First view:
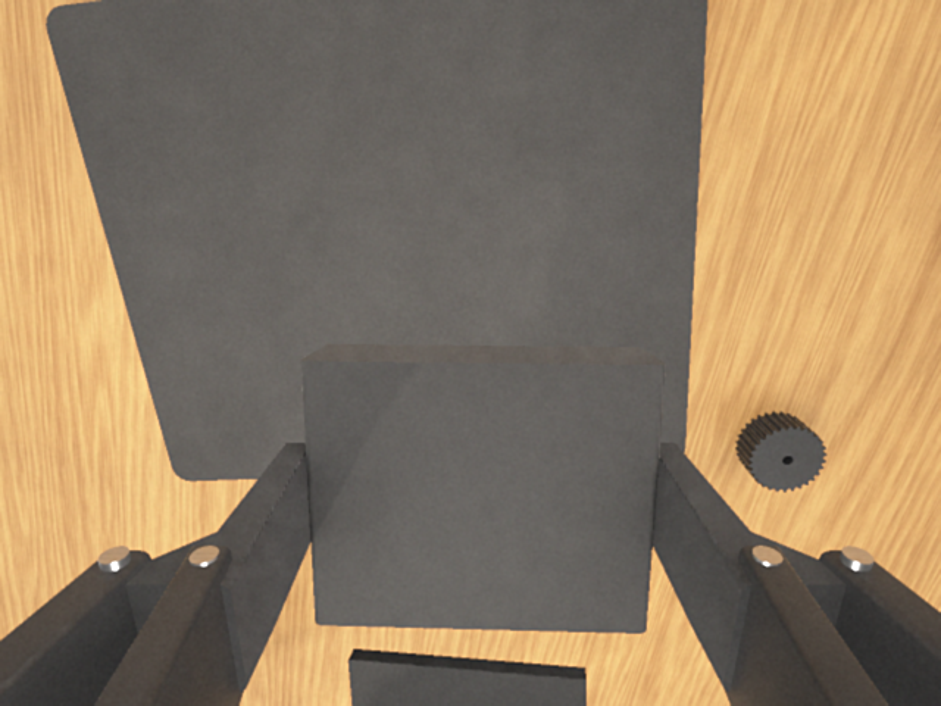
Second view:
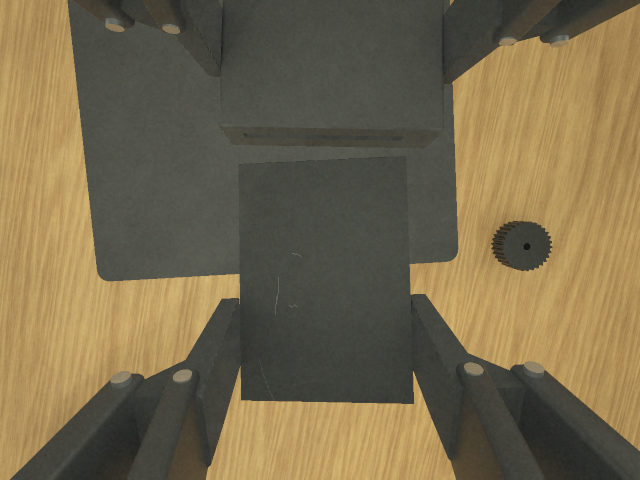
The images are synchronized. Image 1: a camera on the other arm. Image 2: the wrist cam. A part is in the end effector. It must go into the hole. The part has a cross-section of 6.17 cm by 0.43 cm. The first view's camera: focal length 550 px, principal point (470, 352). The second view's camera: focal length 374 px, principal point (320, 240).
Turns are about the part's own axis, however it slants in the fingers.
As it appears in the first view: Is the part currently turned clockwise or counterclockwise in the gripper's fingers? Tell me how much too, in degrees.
Clockwise, 6.7°
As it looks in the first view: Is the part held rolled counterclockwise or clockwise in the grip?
Clockwise
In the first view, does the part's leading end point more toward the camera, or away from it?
Toward
